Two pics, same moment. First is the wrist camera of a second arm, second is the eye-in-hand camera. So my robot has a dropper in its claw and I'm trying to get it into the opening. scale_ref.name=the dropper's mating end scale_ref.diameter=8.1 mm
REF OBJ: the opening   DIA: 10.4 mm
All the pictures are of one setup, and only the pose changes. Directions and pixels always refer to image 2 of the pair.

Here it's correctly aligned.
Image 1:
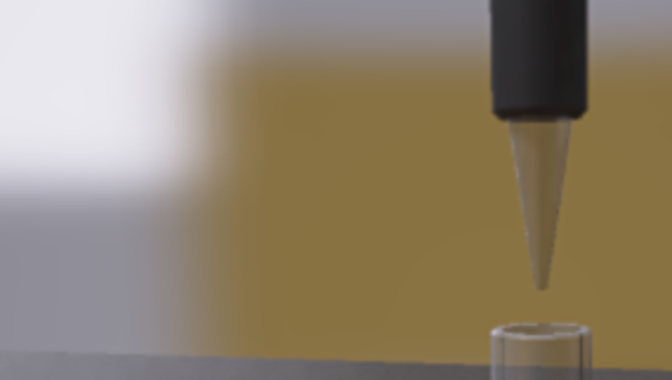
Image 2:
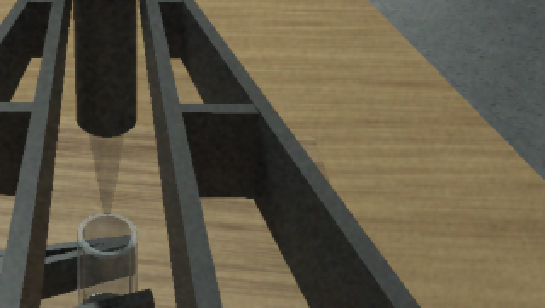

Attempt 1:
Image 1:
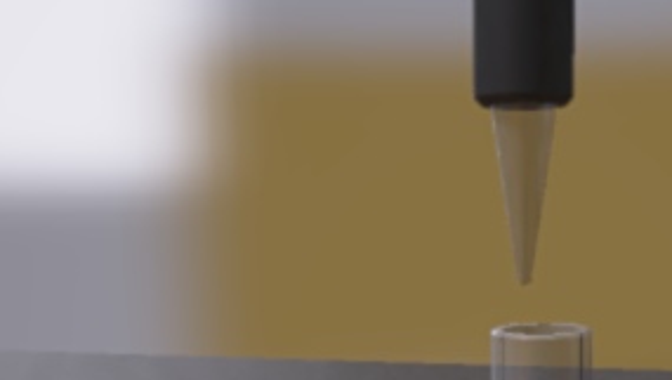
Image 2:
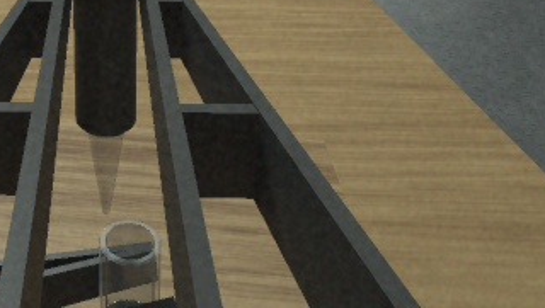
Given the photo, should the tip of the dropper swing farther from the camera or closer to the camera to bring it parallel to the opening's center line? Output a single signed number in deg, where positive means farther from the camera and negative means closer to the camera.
0
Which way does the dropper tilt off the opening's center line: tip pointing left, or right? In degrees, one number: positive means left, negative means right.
0
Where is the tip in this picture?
[106, 211]

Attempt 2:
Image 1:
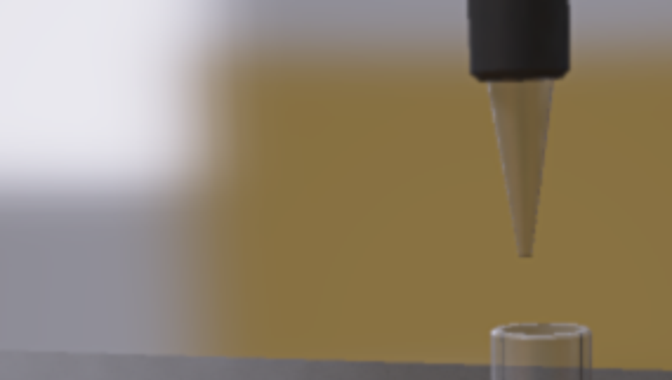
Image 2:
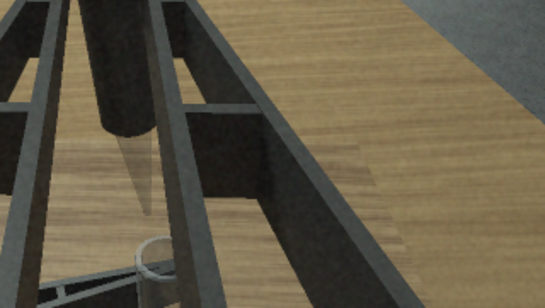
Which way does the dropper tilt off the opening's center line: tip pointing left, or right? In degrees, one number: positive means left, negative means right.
-5
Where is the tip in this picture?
[147, 213]

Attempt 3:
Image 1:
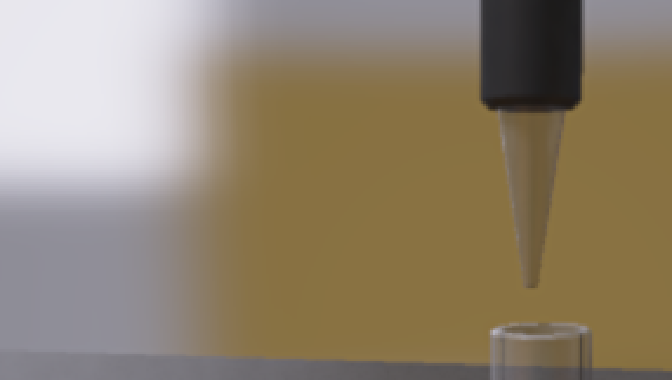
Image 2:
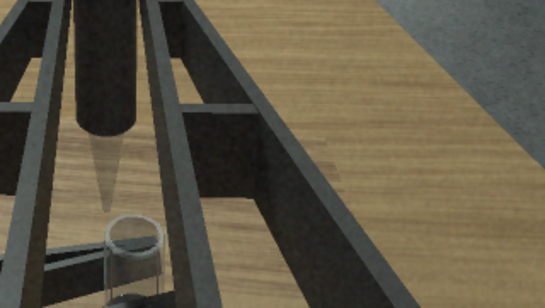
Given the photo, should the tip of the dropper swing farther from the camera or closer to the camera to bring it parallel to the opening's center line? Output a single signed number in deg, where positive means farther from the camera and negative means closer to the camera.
-1
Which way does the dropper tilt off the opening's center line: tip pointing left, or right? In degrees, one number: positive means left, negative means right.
0
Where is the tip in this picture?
[106, 210]

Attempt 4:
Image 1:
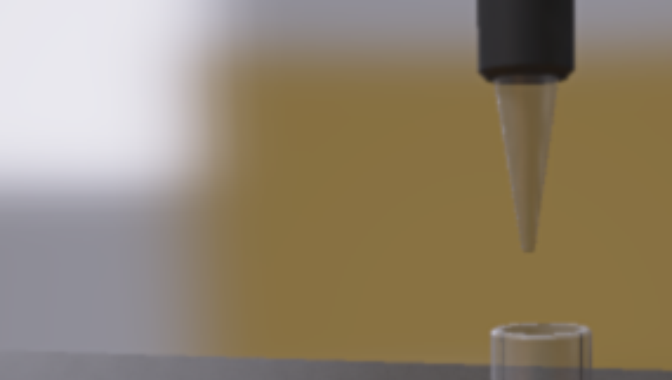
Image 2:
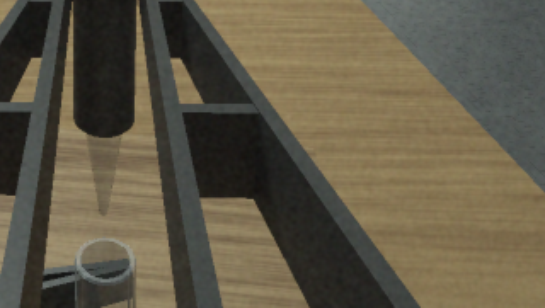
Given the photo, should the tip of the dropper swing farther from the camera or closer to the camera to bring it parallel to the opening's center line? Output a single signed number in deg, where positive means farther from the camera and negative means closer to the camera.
0
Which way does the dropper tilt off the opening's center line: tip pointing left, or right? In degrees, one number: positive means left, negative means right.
1
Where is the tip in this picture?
[103, 213]
